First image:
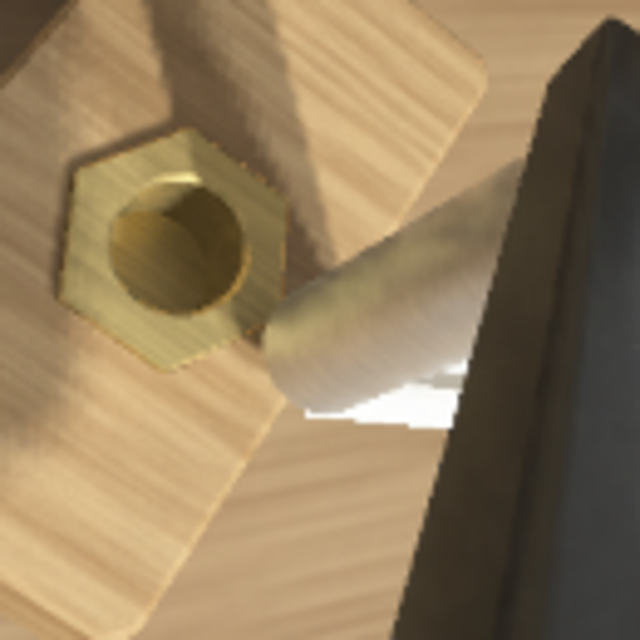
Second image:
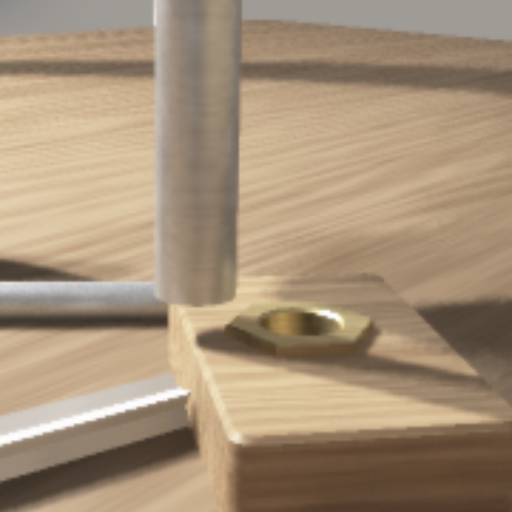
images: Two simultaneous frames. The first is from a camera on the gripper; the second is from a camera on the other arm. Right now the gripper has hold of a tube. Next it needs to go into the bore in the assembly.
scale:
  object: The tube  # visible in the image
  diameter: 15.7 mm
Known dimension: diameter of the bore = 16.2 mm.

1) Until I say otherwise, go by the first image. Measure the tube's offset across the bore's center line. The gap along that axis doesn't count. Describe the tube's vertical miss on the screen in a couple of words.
Too far down
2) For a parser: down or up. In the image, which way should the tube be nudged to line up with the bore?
up
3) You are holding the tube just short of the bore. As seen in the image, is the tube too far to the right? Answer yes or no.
Yes
